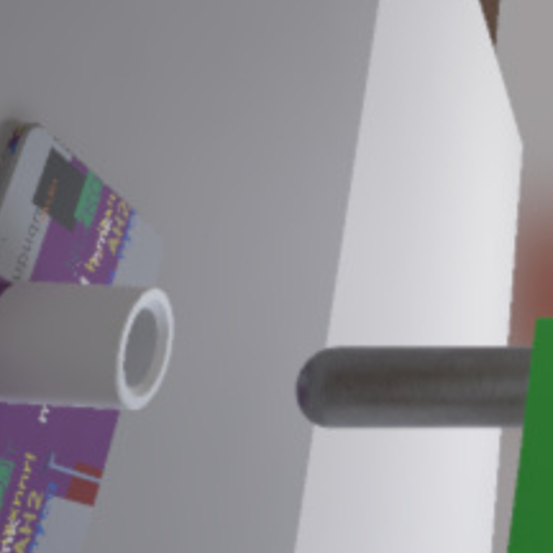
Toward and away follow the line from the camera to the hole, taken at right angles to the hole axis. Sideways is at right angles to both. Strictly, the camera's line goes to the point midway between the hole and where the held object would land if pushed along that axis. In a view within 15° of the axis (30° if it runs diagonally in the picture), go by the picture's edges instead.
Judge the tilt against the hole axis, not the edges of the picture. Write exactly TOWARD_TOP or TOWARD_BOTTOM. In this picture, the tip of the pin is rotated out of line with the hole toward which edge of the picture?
TOWARD_BOTTOM
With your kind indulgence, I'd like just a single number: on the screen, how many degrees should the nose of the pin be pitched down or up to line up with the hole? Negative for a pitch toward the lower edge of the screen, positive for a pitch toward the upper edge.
+3.0°
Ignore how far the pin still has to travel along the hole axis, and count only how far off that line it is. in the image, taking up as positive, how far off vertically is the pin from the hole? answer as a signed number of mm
-5 mm
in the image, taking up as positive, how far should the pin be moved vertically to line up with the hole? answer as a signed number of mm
+5 mm
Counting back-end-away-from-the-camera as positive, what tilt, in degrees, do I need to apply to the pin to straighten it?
-3.1 degrees
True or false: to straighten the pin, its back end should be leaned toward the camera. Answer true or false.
true
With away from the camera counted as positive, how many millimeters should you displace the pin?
5 mm
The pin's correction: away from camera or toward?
Away from the camera.
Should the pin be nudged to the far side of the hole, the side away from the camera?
Yes
